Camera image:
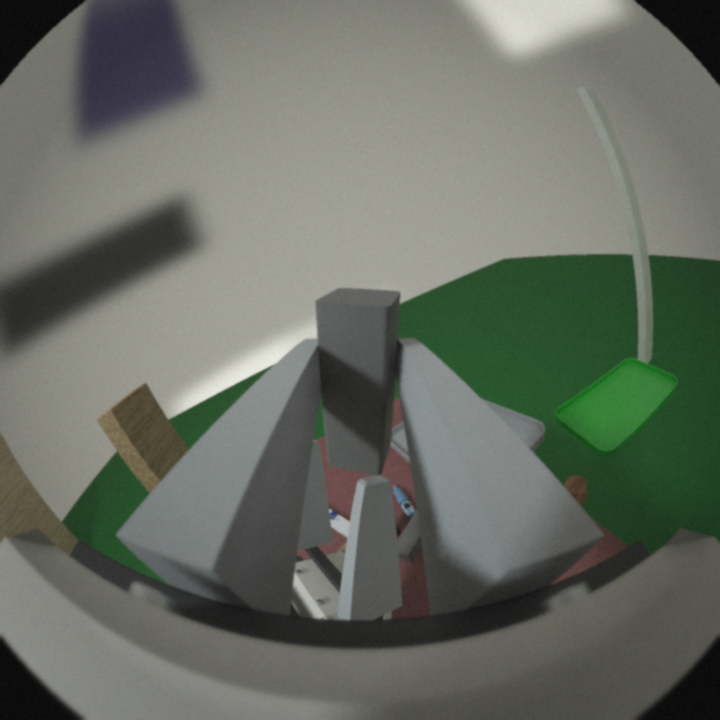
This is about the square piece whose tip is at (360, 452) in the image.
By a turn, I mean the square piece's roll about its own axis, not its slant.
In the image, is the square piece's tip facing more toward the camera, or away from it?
Away
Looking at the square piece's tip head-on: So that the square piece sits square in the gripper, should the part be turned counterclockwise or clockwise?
Clockwise
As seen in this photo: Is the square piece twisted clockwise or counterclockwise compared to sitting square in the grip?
Clockwise
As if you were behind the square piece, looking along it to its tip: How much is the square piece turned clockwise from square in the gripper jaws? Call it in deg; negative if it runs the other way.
16
